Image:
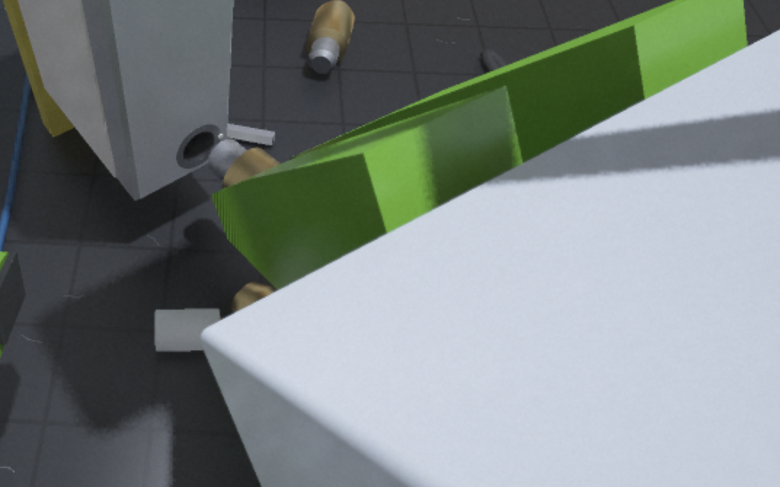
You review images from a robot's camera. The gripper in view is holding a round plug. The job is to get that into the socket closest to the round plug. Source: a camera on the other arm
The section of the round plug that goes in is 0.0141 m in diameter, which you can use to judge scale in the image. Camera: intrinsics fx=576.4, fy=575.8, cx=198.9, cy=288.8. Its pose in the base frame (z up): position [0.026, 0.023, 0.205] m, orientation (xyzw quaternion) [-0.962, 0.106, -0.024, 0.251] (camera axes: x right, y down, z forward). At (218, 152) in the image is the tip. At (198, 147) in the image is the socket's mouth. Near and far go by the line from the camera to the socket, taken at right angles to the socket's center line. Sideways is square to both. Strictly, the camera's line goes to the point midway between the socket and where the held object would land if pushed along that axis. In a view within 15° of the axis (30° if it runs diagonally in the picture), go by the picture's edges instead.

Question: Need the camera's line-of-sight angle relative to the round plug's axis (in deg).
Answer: 56

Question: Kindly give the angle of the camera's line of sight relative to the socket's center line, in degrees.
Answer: 55

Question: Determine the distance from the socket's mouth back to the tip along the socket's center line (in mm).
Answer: 8.9

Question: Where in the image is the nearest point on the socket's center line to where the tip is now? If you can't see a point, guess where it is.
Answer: (212, 162)

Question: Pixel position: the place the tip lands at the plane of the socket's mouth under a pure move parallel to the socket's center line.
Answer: (204, 138)

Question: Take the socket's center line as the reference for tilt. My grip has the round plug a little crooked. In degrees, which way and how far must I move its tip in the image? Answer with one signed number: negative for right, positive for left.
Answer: -7°

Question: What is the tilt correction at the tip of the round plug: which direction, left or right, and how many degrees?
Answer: Right, 7°

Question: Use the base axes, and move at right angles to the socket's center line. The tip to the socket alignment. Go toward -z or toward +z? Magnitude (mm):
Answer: 3.1 mm -z

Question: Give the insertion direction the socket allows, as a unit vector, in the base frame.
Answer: [-0.37, 0.93, 0.00]

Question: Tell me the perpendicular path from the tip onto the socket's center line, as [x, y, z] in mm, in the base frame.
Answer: [-2.6, -1.0, -3.1]

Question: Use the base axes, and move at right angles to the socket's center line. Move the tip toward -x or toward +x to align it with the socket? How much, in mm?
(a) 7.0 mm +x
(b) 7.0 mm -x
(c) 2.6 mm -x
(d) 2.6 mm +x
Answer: c

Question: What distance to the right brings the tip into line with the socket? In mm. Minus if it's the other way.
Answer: -3.9

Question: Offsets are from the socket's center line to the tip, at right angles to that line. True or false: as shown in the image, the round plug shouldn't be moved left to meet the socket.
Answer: False

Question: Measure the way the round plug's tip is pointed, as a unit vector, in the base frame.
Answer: [-0.45, 0.89, -0.07]

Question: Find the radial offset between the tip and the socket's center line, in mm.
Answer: 4.2
